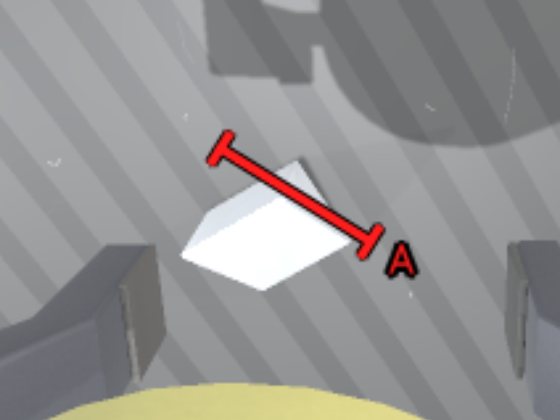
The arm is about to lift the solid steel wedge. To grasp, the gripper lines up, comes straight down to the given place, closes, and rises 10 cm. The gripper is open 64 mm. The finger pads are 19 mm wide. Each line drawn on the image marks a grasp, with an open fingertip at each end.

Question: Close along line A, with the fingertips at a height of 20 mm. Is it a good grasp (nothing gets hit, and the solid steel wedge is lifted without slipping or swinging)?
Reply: No.
